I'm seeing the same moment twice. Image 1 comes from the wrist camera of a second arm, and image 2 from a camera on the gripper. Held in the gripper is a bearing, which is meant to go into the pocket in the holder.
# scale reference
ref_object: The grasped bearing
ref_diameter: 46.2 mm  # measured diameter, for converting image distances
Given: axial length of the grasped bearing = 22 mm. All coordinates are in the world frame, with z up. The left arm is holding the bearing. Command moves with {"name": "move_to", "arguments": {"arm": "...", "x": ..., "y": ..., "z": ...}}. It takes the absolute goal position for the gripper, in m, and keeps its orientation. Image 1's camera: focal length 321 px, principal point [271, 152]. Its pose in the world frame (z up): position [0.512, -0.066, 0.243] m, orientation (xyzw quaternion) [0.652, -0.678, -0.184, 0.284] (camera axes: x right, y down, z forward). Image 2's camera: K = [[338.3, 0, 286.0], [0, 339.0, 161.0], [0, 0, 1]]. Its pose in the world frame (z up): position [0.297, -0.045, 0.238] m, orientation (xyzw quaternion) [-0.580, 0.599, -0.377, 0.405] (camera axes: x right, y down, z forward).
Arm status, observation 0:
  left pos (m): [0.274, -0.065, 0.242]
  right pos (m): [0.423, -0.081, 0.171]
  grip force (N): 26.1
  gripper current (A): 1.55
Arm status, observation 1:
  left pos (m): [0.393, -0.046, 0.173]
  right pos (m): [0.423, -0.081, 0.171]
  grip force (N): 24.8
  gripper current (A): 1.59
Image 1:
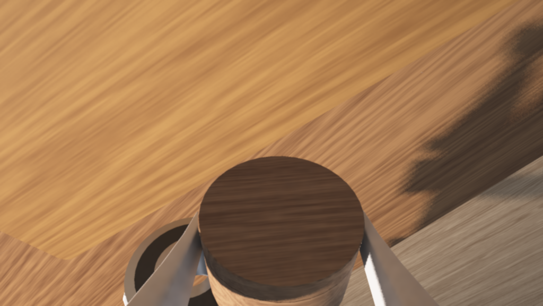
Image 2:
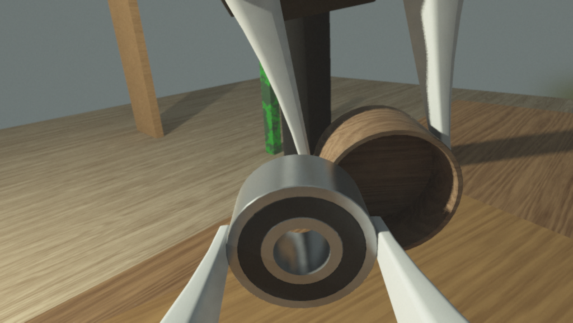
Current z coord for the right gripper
0.171
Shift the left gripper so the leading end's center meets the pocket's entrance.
{"name": "move_to", "arguments": {"arm": "left", "x": 0.394, "y": -0.079, "z": 0.177}}
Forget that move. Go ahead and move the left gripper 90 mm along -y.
{"name": "move_to", "arguments": {"arm": "left", "x": 0.393, "y": -0.136, "z": 0.173}}
